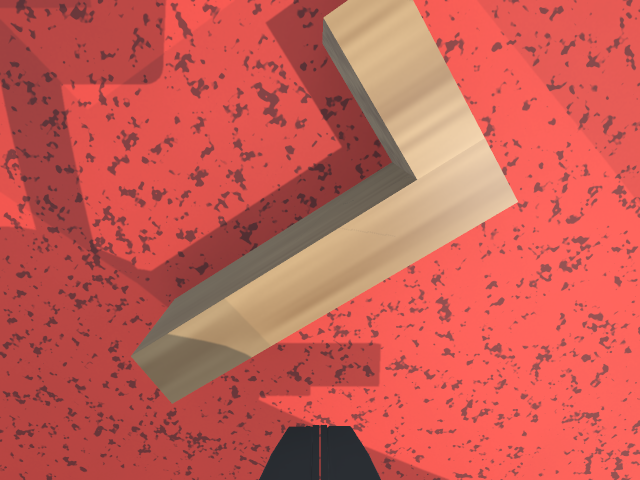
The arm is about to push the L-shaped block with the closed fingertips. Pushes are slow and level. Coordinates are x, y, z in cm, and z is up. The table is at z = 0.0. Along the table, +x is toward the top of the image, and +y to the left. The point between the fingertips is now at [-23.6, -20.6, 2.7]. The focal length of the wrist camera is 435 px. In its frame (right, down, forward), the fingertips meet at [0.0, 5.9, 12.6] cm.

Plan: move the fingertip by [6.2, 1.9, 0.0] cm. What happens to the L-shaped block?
It slides, and turns clockwise by about 35° (seen from above).
